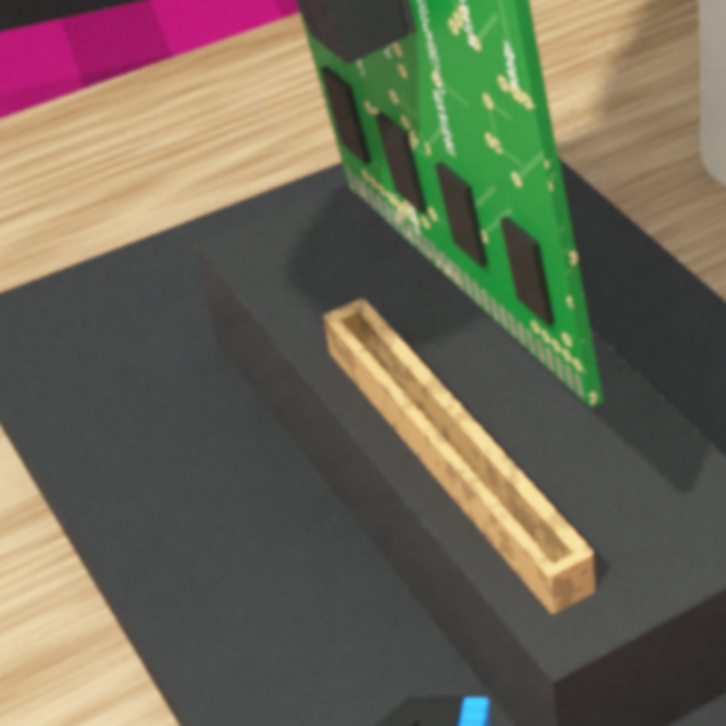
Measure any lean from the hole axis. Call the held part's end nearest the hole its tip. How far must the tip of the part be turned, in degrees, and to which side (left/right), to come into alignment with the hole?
5.5 degrees, left

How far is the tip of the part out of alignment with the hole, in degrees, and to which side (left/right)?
5.5 degrees, right

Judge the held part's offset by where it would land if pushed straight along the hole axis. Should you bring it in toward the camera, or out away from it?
Out away from it

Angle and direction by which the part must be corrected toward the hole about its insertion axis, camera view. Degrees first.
1.6° clockwise

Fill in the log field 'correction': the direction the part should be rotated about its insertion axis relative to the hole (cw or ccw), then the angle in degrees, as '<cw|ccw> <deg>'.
cw 1.6

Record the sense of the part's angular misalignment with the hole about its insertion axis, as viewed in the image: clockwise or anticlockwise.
anticlockwise

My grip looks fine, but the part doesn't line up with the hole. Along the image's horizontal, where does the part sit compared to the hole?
To the right of it.
